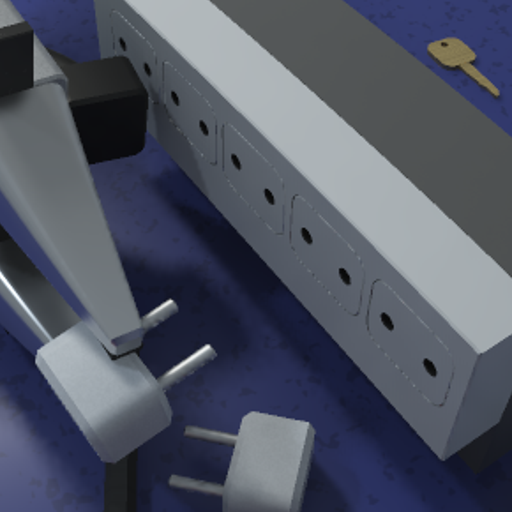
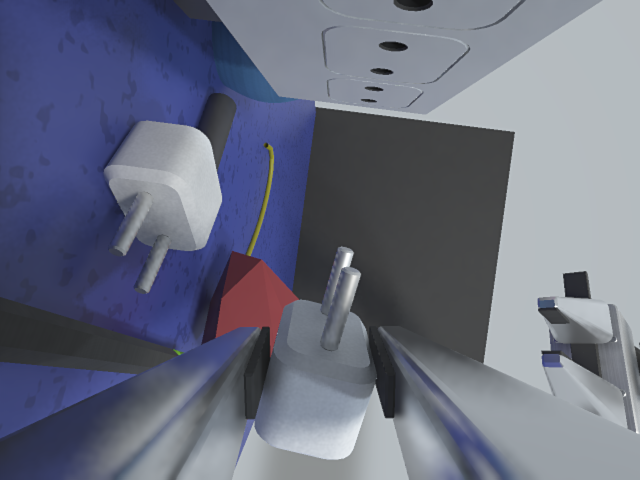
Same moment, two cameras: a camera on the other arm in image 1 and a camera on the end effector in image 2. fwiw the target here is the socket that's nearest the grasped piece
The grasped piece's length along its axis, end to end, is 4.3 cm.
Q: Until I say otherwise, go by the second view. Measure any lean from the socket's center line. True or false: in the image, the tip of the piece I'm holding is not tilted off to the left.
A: True
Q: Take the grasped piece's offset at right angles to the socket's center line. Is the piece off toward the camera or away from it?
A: toward
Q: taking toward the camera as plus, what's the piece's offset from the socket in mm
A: +1.6 mm
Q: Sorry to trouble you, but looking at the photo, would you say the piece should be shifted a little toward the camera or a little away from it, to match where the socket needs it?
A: away
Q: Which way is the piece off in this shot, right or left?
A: It's off to the left.
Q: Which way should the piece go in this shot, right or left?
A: It should go right.
